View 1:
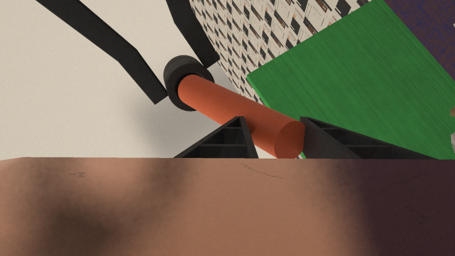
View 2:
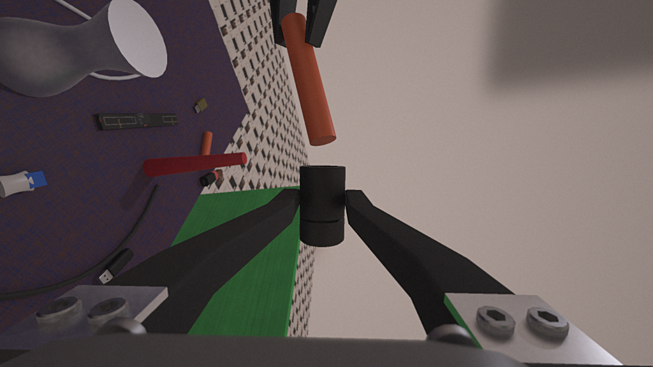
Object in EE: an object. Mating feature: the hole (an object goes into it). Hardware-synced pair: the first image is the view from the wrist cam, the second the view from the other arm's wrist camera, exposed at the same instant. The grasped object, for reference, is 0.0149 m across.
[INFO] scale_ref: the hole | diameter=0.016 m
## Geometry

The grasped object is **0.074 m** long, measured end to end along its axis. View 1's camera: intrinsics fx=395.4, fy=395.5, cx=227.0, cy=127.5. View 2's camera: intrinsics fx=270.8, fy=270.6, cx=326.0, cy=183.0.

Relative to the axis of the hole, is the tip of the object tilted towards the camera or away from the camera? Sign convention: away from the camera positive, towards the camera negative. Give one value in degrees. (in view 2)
-16.0
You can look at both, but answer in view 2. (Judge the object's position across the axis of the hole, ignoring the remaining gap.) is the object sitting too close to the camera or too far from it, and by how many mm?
too close to the camera, 2 mm
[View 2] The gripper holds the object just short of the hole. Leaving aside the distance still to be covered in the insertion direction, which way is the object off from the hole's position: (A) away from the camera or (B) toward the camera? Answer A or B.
B
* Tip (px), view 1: [191, 89]
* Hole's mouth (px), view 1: [191, 88]
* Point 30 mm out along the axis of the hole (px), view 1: [198, 100]
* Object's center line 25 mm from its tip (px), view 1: [217, 103]
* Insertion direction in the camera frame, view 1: [-0.20, -0.28, 0.94]
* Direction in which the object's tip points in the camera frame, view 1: [-0.53, -0.32, 0.79]
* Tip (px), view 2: [323, 140]
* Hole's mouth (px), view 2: [322, 166]
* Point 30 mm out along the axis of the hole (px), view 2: [323, 111]
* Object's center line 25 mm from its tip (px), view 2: [312, 98]
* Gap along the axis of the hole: 14 mm
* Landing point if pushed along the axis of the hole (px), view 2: [322, 166]
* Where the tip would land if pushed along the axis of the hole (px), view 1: [188, 84]
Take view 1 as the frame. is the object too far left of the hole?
yes
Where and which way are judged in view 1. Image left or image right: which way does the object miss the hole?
Image left
